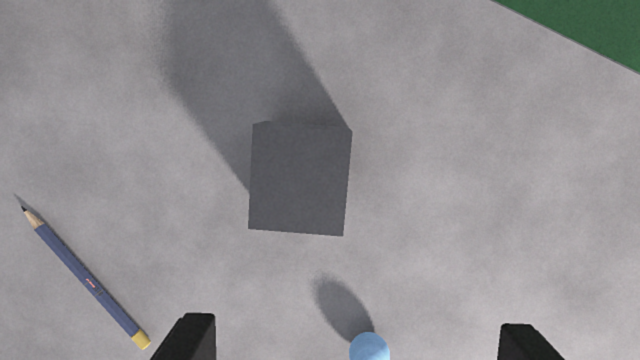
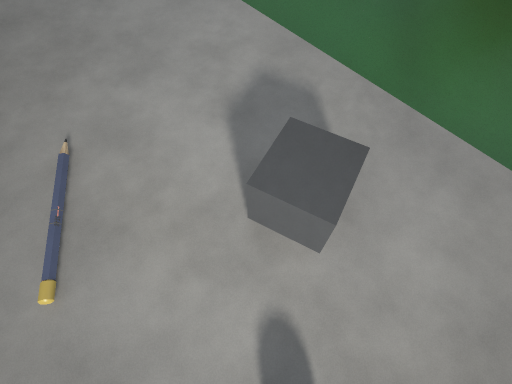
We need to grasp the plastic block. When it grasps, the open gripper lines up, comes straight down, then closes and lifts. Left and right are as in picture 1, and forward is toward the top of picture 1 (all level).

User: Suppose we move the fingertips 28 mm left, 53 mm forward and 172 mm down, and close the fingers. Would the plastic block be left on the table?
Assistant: No

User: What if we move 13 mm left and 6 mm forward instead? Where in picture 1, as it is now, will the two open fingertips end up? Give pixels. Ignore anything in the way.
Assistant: (171, 329) and (452, 339)

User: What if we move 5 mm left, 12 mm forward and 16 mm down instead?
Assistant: (214, 287) and (465, 295)
